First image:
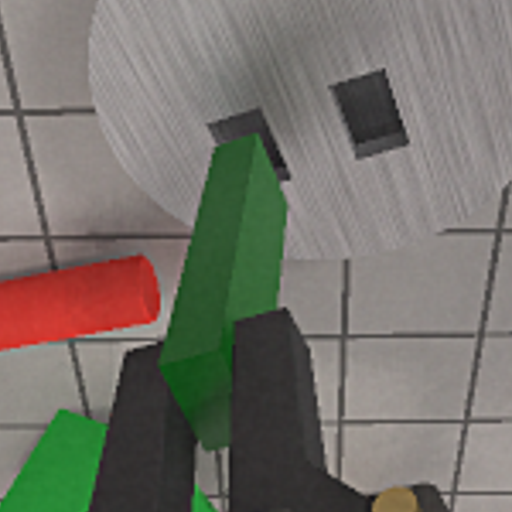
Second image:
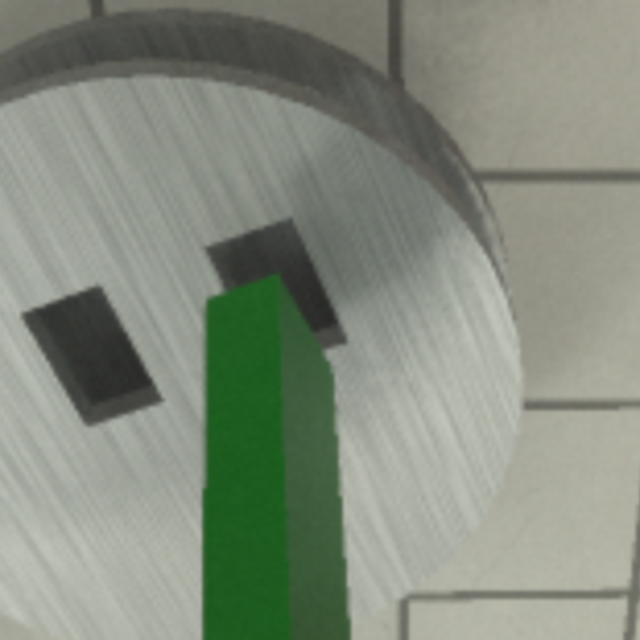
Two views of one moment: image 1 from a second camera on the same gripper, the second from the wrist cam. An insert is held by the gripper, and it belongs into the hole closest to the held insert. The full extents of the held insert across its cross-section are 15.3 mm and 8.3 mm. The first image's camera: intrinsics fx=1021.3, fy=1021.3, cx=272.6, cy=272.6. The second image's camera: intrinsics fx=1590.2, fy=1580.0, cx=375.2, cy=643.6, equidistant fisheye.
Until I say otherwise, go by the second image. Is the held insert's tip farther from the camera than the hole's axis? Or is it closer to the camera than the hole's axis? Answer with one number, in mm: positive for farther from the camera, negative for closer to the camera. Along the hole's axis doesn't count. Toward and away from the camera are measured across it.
0

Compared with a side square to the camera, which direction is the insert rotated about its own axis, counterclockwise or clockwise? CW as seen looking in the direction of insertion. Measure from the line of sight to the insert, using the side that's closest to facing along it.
counterclockwise

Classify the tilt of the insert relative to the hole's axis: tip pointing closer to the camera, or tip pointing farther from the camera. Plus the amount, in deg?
closer, 10°

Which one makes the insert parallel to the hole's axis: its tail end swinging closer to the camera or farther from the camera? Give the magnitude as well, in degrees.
closer, 10°

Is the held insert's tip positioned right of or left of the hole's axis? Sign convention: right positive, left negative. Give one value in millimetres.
0
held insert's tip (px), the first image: (251, 176)
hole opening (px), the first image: (250, 152)
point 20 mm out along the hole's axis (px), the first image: (248, 222)
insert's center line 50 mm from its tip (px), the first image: (223, 339)
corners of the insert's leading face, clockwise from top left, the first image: (214, 146), (257, 132), (288, 204), (246, 217)
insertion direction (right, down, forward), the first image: [0.00, -0.69, 0.73]
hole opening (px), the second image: (277, 295)
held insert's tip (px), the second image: (270, 334)
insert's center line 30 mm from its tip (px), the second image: (277, 546)
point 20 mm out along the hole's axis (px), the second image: (268, 395)
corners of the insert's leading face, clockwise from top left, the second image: (205, 298), (277, 273), (333, 368), (264, 390)
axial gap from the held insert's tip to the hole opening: 8 mm
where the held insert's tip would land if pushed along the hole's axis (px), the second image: (274, 298)
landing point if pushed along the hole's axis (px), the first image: (252, 150)
